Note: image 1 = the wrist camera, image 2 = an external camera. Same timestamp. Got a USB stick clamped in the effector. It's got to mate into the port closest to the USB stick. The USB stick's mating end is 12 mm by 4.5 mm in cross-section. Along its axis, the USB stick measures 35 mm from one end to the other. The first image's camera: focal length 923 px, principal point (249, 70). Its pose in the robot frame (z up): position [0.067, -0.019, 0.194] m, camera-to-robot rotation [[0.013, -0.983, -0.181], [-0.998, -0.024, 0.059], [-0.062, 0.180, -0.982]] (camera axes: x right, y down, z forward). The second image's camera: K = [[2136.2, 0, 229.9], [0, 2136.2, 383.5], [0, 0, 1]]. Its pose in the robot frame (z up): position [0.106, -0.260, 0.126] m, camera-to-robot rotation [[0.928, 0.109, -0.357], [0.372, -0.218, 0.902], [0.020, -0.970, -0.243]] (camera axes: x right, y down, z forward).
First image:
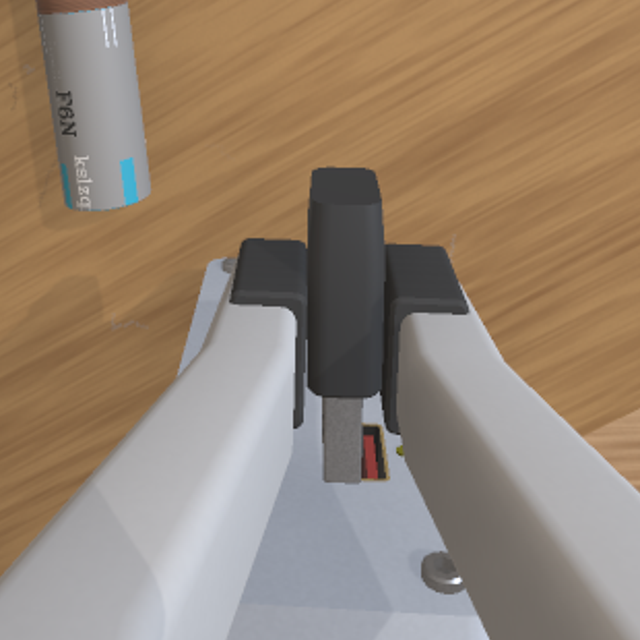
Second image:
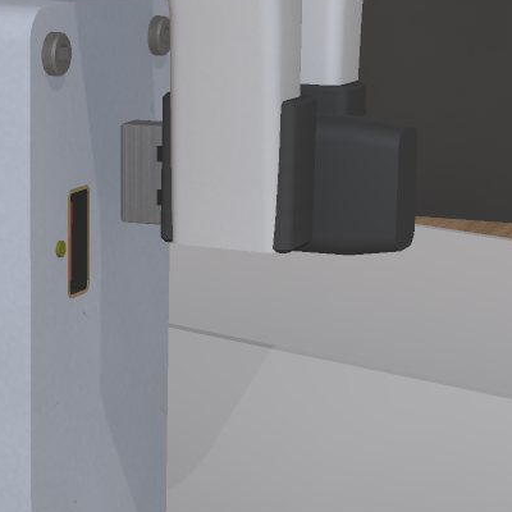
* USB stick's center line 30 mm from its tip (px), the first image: (344, 227)
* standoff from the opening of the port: 4.8 mm
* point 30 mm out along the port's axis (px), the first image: (372, 239)
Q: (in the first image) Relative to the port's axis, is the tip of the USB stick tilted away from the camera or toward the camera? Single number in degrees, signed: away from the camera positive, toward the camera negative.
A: +1
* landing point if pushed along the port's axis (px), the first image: (339, 489)
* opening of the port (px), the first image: (364, 450)
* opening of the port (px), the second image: (78, 241)
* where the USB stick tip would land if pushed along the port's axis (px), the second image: (91, 167)
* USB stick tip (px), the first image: (340, 454)
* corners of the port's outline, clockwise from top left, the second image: (69, 193), (87, 188), (87, 288), (69, 295)
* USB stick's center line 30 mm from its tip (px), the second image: (363, 186)
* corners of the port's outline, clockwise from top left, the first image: (344, 424), (379, 425), (386, 479), (347, 478)
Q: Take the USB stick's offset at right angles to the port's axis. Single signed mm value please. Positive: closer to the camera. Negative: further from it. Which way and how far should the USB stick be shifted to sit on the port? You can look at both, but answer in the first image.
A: -8.8
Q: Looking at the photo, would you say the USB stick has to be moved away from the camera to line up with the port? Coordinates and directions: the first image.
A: Yes
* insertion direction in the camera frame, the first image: [-0.01, 0.98, 0.18]
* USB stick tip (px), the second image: (127, 170)
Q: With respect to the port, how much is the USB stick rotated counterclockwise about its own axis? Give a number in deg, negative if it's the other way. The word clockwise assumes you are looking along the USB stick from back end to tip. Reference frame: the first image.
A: 0
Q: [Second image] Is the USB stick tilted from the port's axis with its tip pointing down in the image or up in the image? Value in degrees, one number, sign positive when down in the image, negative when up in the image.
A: +1
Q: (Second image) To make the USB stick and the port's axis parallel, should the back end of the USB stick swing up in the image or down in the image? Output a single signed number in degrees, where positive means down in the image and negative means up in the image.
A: +1
